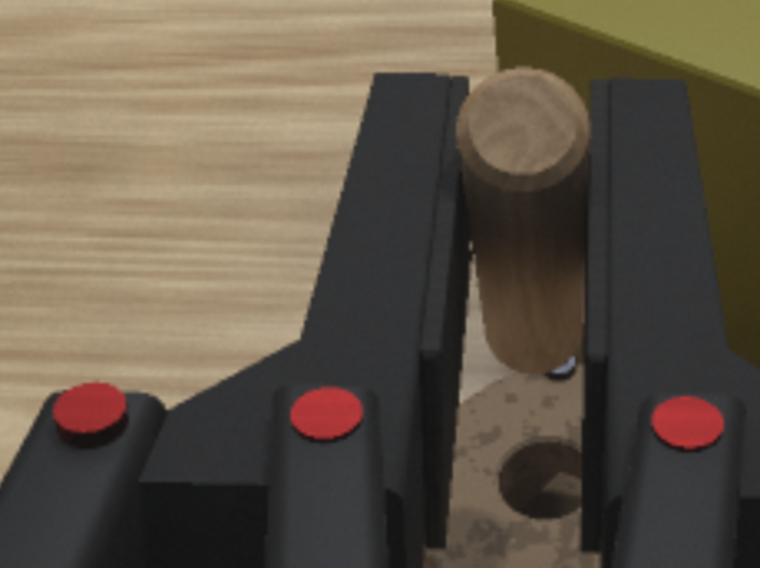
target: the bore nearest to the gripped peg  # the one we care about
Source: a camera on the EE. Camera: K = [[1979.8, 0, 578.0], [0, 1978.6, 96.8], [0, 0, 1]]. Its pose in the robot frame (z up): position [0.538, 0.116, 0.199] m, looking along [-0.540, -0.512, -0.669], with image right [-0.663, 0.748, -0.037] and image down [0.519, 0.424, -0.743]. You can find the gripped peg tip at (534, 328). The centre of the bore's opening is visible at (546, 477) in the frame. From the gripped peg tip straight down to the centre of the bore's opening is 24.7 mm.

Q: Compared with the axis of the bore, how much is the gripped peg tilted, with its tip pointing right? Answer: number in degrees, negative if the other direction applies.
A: 0

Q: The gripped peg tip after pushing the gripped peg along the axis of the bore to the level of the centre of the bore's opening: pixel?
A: (546, 478)

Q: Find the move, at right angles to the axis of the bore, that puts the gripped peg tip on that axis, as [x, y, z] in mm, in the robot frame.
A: [-0.2, -0.1, 0.0]

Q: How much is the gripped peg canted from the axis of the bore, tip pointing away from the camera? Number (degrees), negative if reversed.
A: +25

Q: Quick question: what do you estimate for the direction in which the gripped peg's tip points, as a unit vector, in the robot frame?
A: [-0.29, -0.31, -0.90]

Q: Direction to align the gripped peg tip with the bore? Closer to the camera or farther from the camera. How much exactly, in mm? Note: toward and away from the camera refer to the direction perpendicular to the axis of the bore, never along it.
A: 0 mm

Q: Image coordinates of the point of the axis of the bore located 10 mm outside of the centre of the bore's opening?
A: (541, 419)

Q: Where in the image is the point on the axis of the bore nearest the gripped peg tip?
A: (534, 326)

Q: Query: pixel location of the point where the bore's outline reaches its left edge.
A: (498, 481)

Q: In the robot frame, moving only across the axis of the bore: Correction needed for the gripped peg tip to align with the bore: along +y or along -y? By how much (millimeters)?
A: 0 mm

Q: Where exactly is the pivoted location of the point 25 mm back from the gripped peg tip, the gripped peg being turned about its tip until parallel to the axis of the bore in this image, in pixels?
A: (520, 147)

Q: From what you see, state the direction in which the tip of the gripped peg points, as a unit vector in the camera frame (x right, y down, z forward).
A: [0.00, 0.39, 0.92]

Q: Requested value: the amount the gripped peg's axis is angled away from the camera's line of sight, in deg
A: 16
